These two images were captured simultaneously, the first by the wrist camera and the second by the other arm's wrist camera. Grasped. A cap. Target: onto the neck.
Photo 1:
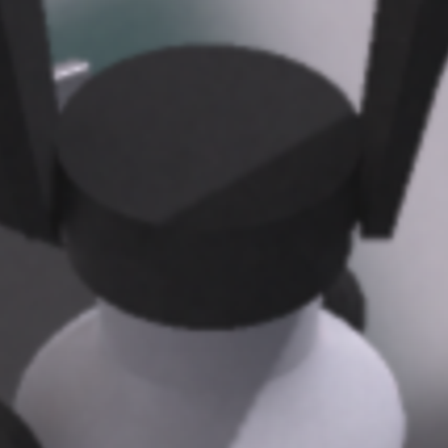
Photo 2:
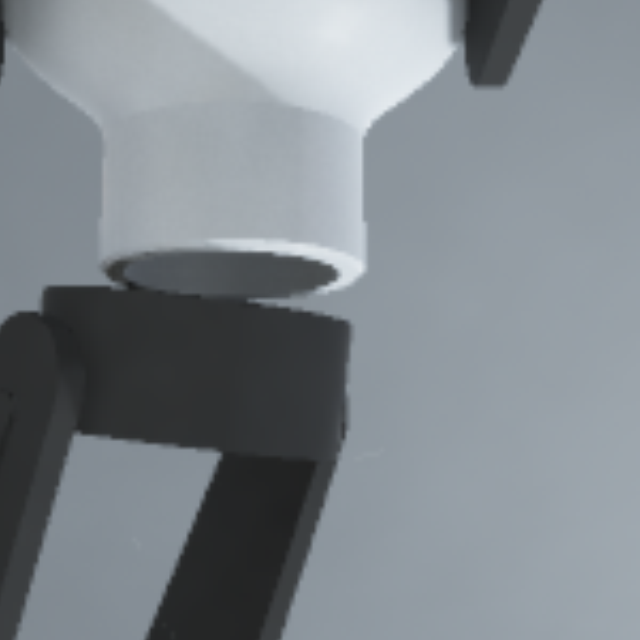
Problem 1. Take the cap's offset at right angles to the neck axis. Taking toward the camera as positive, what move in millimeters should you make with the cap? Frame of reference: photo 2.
3.8 mm
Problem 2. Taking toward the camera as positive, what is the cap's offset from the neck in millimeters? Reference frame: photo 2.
-3.8 mm
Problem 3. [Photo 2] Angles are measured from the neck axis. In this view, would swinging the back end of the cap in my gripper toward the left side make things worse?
Yes
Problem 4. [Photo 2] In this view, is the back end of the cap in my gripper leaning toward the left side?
Yes
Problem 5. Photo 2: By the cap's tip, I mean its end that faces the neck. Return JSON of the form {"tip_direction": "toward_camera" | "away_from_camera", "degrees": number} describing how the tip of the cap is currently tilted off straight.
{"tip_direction": "toward_camera", "degrees": 7}
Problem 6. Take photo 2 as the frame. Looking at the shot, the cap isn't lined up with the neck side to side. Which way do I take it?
Right
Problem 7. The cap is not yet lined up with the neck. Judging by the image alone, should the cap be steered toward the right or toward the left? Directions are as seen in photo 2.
Toward the right
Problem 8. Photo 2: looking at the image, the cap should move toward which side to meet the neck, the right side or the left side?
the right side
